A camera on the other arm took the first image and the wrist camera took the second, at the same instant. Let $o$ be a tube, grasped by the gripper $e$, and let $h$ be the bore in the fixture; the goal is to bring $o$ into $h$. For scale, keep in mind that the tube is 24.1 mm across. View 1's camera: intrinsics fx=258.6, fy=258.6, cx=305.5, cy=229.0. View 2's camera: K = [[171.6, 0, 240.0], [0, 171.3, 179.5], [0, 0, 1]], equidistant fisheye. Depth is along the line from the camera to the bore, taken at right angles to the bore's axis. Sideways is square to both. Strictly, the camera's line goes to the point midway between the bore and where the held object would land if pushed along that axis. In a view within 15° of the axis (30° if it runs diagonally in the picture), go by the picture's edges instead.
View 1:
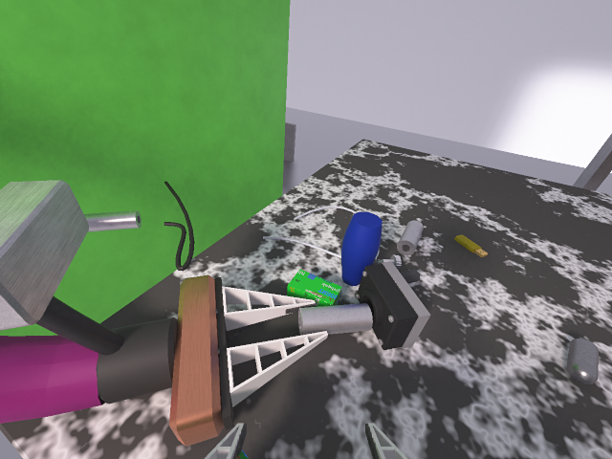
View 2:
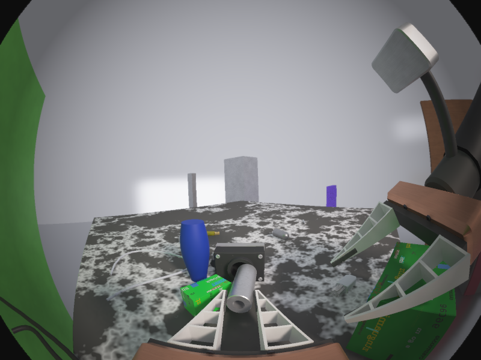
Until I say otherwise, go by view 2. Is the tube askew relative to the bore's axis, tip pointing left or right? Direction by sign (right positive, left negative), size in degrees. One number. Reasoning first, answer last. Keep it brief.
Tip at (246, 272)
50 mm back along its center line: (240, 296)
If it were straight, that would be at (245, 296)
The difference has a component of 4.3 px left
At about 1.03 px/mm, that's 4.3 / 1.03 = 4.2 mm
Its back end leans asin(4.2 / 50) = 5° that way, so its tip points right
Final answer: 5
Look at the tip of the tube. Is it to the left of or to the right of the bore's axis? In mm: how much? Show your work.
Tip at (246, 272), bore at (240, 270)
Gap along the axis ≈ 4.1 mm
Pushed straight in, it lands at (247, 270)
Its miss has a component of 6.4 px right
Scale that way ≈ 0.8 px/mm
Offset = 6.4 / 0.8 = 8.0 mm
Final answer: 8.0 mm right
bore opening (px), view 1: (367, 308)
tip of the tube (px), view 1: (367, 316)
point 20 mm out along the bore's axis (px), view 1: (348, 311)
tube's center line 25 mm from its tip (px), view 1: (341, 318)
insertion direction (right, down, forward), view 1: [0.97, -0.07, 0.24]
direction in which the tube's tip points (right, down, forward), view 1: [0.98, -0.02, 0.18]
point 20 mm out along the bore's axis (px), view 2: (239, 278)
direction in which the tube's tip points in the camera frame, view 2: [0.15, -0.01, 0.99]
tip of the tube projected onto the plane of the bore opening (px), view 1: (371, 315)
